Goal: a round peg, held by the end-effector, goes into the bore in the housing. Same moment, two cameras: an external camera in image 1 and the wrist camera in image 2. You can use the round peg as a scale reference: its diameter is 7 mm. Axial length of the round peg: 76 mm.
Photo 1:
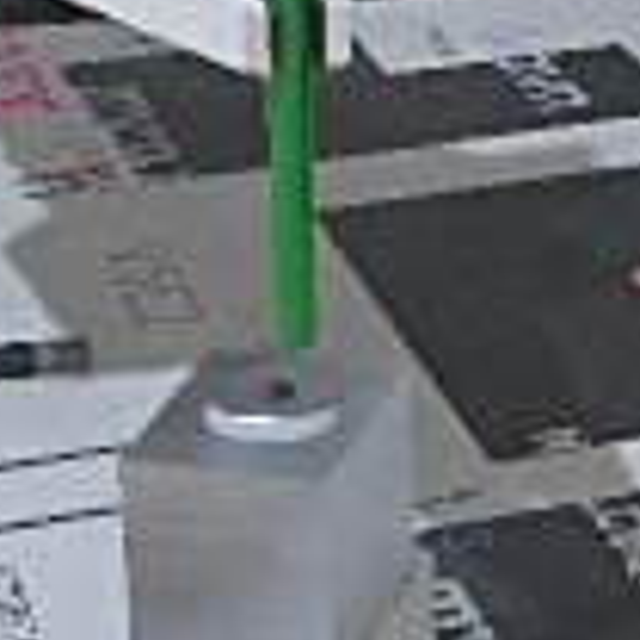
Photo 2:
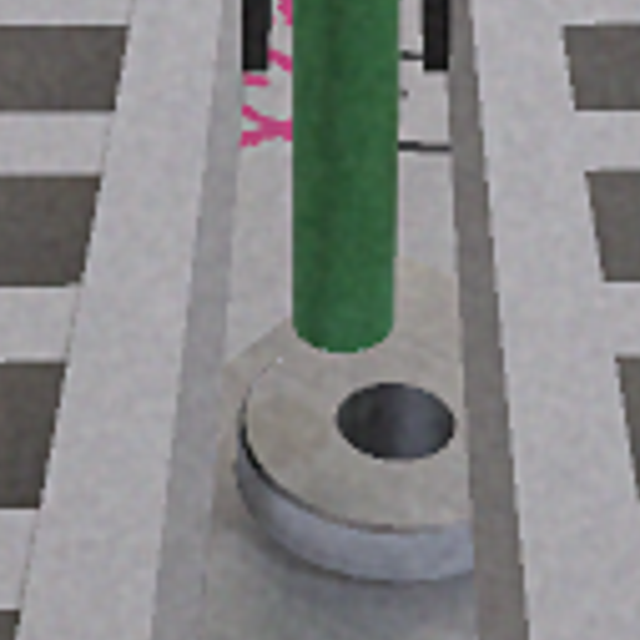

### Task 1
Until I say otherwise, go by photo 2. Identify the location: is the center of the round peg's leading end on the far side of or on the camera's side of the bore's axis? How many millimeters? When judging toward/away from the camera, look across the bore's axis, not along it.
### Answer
0.4 mm to the camera's side
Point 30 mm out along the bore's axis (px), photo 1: (263, 216)
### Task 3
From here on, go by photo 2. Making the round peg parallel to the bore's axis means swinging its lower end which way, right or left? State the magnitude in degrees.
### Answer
3 deg left
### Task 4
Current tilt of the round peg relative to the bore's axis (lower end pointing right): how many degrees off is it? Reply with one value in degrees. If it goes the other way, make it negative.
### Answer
3
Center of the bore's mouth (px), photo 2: (395, 421)
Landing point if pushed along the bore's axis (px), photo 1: (297, 386)
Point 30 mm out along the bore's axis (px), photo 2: (431, 17)
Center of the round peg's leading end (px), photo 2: (343, 324)
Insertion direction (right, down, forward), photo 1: [0.00, 0.93, 0.38]
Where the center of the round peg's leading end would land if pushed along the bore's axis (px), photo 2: (335, 419)
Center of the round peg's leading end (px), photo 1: (295, 344)
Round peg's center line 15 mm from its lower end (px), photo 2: (345, 133)
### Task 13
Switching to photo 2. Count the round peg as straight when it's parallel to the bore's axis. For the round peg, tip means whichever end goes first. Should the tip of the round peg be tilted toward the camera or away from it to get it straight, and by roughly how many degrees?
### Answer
Toward the camera, 5°
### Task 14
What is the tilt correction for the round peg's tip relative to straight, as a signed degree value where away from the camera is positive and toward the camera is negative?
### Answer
-5°
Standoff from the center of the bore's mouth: 7.4 mm
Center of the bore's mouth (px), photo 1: (272, 391)
